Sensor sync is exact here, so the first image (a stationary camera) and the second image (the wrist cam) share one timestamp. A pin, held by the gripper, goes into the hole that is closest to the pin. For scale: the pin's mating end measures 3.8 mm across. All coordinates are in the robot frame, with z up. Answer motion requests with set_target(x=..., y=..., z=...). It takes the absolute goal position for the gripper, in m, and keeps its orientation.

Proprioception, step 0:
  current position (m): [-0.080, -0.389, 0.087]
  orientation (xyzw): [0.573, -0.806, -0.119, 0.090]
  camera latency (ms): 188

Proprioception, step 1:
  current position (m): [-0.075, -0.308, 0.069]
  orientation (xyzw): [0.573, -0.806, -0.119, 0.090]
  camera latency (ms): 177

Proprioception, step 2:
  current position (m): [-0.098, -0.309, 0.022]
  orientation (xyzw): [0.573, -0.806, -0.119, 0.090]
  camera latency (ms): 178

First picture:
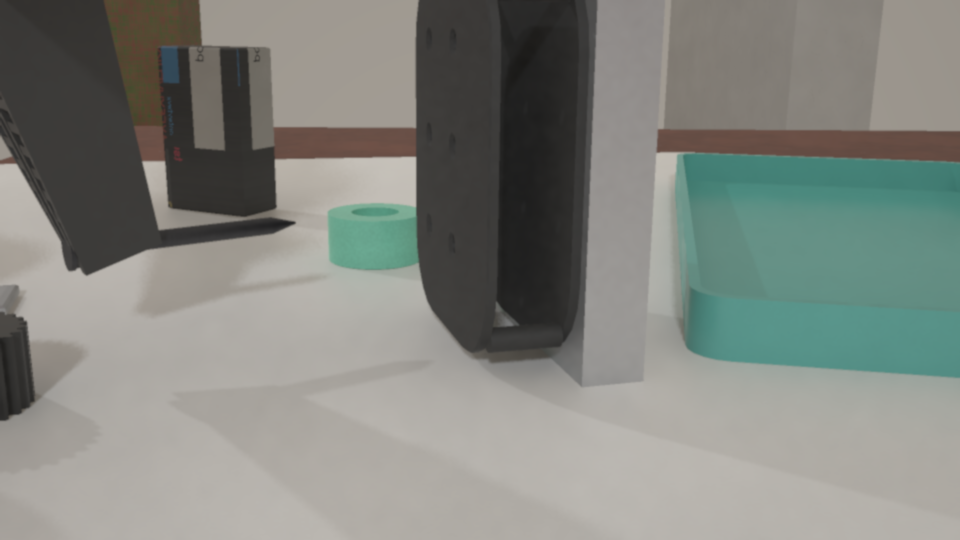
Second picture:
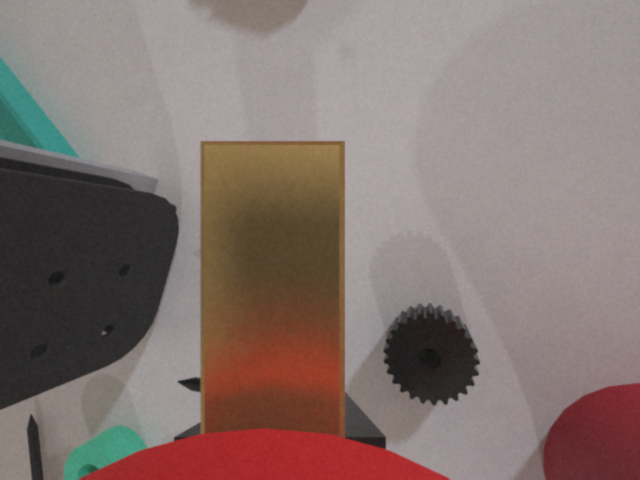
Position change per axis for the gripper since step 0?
[-0.018, 0.080, -0.065]
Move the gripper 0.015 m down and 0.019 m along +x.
set_target(x=-0.079, y=-0.309, z=0.007)
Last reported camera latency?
178 ms
